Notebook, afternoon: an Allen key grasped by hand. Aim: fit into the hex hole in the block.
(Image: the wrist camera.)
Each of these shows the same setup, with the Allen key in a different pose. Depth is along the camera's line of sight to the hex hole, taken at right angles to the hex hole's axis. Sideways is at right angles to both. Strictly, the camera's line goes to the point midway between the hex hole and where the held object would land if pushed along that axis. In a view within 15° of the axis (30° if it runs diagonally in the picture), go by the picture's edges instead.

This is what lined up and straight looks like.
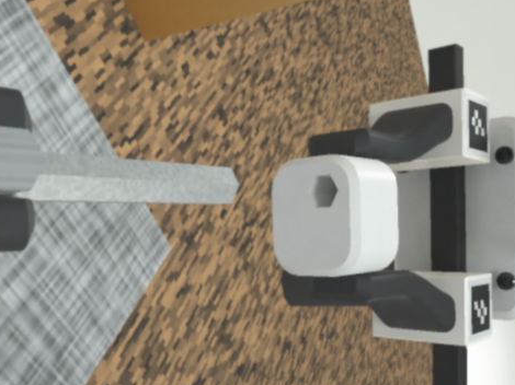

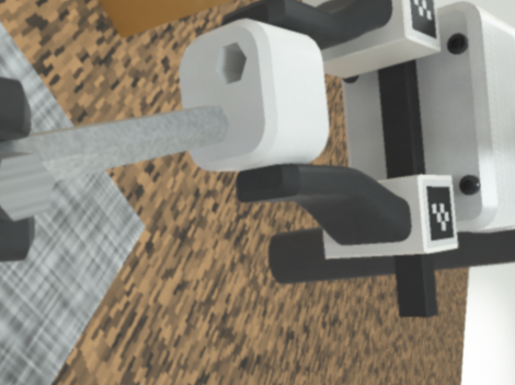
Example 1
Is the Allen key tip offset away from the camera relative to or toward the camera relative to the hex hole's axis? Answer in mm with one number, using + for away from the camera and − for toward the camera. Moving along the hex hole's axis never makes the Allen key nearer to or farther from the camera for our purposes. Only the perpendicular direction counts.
-3
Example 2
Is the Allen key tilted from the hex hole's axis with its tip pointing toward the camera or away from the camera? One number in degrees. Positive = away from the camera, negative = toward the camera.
+3.7
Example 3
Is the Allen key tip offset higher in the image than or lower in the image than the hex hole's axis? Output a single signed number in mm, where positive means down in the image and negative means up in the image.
+10
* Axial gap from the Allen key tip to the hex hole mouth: 5 mm

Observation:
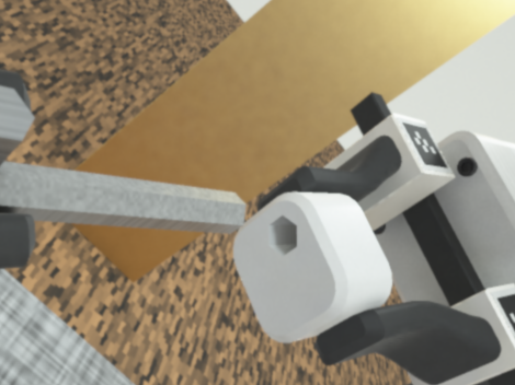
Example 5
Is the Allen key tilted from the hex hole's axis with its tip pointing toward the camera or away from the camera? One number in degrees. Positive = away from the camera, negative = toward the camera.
-2.5
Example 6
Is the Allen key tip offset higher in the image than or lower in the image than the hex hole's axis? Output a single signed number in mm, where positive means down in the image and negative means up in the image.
-4
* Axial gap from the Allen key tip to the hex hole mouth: 12 mm

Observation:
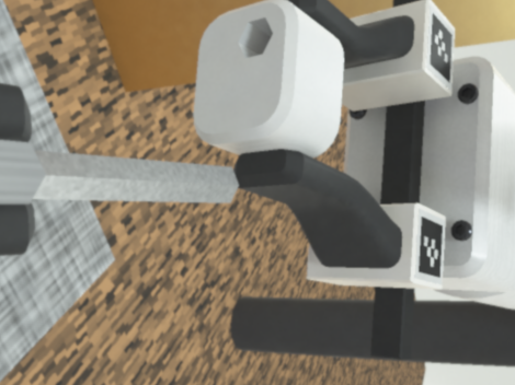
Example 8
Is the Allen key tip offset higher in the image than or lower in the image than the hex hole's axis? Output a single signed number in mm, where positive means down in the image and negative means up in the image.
+24
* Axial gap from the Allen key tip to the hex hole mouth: 1 mm

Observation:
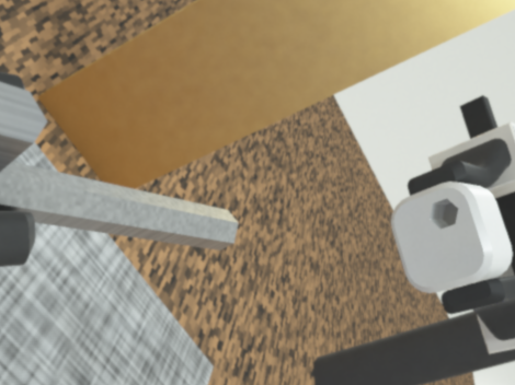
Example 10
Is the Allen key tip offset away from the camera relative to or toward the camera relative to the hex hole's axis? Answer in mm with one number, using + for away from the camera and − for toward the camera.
+11
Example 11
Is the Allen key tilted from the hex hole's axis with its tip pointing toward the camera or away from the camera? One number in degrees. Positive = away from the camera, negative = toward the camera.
-3.0
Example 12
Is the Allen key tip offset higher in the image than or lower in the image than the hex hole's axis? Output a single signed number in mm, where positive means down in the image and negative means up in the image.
+4
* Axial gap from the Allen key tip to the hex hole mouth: 63 mm
